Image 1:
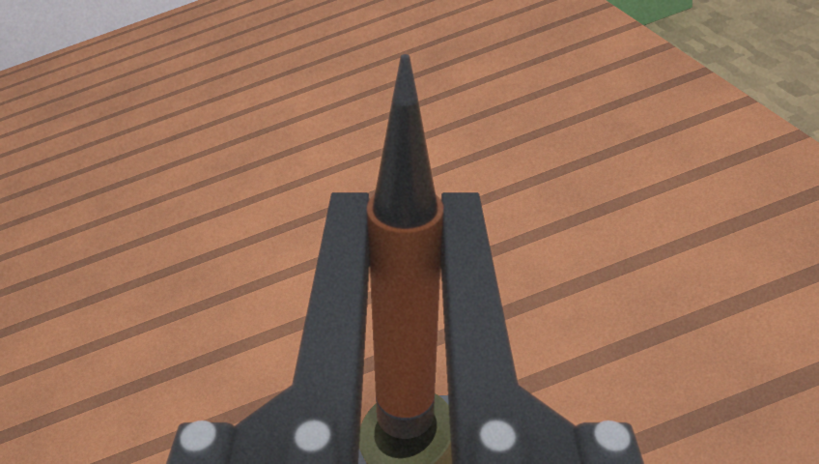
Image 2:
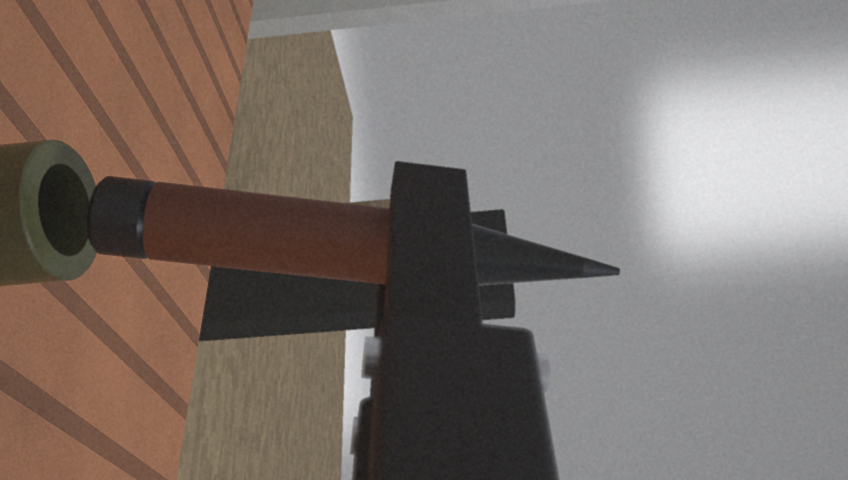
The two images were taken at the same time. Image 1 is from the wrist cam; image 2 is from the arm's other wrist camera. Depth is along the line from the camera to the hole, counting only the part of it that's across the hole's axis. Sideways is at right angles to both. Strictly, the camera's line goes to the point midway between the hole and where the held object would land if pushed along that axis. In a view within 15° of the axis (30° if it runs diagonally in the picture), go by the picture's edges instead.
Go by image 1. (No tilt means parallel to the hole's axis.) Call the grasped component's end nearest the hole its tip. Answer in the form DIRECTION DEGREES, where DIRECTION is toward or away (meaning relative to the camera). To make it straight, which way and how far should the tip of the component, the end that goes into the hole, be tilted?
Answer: toward 5
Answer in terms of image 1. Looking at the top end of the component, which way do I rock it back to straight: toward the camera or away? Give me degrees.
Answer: Away from the camera, 5°
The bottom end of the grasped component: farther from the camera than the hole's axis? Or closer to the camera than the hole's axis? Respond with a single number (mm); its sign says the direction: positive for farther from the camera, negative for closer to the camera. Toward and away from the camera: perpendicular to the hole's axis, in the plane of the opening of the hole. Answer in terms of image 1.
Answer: -1
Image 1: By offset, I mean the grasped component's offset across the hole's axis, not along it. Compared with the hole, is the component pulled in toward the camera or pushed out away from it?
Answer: Pulled in
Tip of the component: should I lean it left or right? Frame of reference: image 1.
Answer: Right.
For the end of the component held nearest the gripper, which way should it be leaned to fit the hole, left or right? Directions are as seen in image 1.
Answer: left
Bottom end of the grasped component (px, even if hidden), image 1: [405, 415]
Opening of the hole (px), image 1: [405, 428]
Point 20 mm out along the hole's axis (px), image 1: [384, 382]
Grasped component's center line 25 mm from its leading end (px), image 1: [405, 351]
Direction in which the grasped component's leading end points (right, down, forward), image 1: [0.00, 0.76, 0.65]
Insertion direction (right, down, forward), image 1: [0.25, 0.73, 0.63]
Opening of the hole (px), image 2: [66, 210]
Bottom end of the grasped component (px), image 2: [100, 214]
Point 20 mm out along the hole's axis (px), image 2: [173, 200]
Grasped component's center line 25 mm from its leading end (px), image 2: [239, 229]
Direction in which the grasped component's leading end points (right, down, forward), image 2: [-0.99, -0.11, -0.09]
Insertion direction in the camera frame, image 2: [-0.99, 0.08, 0.07]
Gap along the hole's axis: 6 mm
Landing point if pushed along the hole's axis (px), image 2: [69, 217]
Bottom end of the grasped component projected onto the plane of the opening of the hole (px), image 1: [410, 428]
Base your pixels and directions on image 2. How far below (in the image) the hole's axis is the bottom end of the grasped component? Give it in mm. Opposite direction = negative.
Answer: +1
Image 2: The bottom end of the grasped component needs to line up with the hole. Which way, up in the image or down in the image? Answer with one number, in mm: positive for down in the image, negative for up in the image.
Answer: -1
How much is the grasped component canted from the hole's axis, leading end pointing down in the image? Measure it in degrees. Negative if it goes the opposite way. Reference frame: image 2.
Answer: -12
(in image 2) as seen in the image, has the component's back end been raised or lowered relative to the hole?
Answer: it's been lowered.
